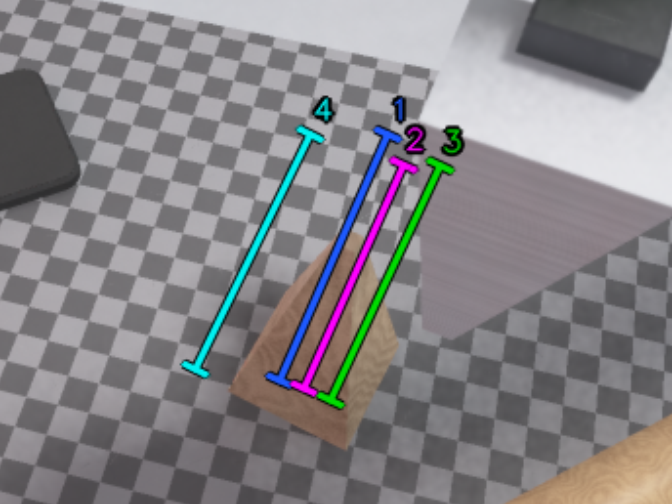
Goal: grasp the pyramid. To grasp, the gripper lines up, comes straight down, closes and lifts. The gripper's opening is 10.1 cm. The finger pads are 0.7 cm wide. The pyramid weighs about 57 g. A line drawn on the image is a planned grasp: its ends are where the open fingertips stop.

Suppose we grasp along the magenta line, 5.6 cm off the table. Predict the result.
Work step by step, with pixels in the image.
Open fingertips: (304, 388) and (403, 165)
Way in: clear.
The fingers overlap it by 3.7 cm from their tips.
Width at the pads: 2.4 cm
Once gripped, the pads press on it about 15° from head-on.
Weight: about 57 g
Center of mass: (322, 337), 0.4 cm horizontally from the middle of where it's gripped
The pads can hold that.
Answer: It's held firmly, and lifts cleanly.
